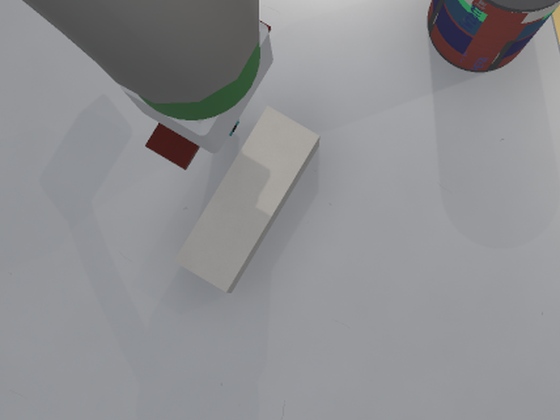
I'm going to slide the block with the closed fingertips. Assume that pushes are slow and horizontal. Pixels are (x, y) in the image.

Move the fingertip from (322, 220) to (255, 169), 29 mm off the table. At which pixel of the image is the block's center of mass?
(249, 201)

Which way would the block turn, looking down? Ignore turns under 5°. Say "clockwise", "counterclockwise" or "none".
counterclockwise
